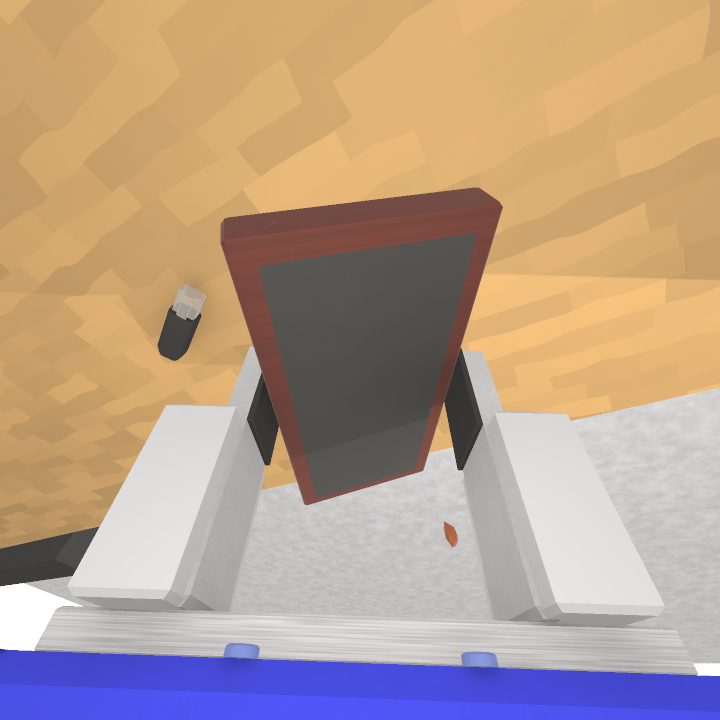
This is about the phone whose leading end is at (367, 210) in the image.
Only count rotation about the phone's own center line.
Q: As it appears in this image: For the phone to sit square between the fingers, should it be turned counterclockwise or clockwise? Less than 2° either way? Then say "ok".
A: Clockwise
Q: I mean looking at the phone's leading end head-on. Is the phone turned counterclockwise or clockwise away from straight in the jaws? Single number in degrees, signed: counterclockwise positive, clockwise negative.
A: 17.8
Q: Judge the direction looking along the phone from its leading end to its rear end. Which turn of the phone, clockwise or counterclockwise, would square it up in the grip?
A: Clockwise
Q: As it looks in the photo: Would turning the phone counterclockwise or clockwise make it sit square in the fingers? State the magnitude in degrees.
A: Clockwise, 17.8°
